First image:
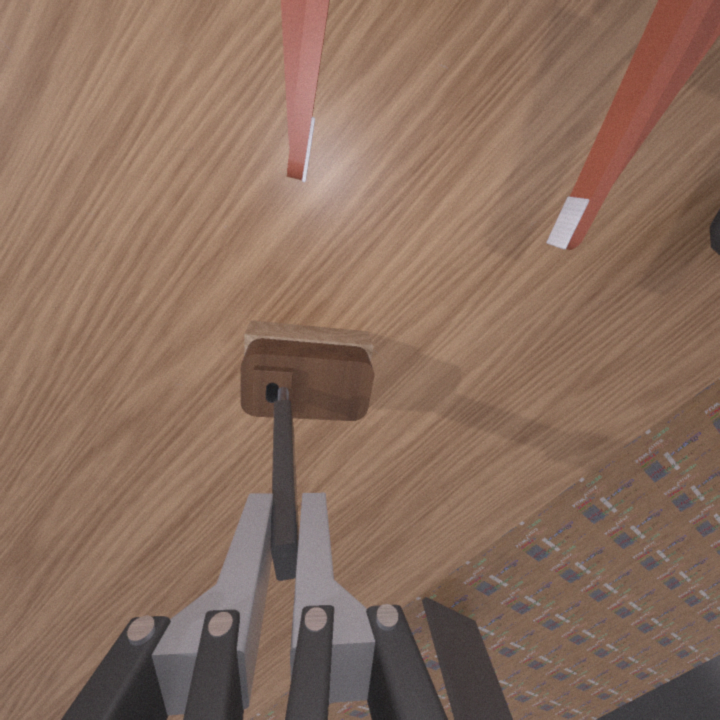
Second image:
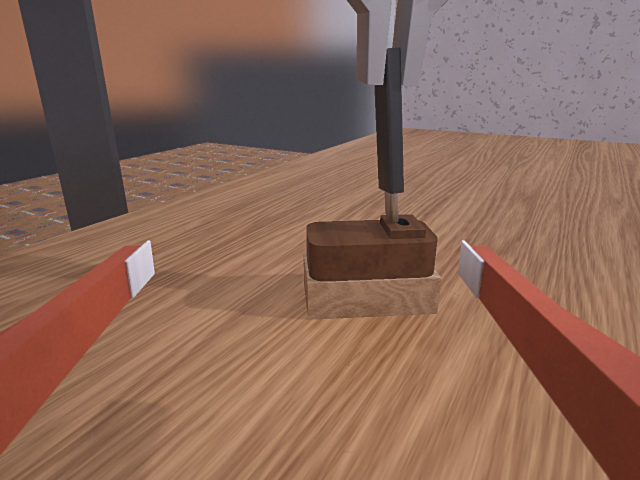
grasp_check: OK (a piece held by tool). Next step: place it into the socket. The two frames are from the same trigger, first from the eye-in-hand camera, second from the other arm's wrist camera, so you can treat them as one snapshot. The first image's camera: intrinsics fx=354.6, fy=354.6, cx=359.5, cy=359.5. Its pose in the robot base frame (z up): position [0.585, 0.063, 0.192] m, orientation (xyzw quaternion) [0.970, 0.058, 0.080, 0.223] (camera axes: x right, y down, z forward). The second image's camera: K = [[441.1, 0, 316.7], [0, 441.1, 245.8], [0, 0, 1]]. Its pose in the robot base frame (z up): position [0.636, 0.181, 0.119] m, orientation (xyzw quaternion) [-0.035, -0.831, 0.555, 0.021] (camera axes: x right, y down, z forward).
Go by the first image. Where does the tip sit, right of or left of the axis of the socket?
Right

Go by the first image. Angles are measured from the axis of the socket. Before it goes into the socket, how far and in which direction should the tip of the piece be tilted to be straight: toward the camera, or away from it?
4.3° away from the camera

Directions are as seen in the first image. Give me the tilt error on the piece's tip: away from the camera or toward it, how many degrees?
Toward the camera, 4.3°

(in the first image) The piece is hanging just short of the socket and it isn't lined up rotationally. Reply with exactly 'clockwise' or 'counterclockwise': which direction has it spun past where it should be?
counterclockwise

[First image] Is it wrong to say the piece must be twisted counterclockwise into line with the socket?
Yes

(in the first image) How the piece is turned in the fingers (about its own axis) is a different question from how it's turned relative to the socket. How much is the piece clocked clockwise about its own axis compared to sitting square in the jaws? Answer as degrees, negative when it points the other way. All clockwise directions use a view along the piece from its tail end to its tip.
-3.8
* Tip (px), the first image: [283, 394]
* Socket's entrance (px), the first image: [272, 393]
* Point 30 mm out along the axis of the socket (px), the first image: [265, 432]
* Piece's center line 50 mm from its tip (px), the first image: [285, 478]
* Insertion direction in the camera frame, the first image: [-0.13, -0.44, 0.89]
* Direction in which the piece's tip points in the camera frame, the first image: [-0.19, -0.52, 0.83]
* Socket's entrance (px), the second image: [402, 221]
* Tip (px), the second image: [391, 220]
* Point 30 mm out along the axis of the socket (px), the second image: [406, 163]
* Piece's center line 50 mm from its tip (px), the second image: [388, 119]
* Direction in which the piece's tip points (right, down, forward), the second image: [0.08, 0.95, 0.31]
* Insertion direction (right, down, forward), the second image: [0.00, 0.92, 0.38]
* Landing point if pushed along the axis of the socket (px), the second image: [391, 221]
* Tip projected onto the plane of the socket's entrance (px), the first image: [283, 394]
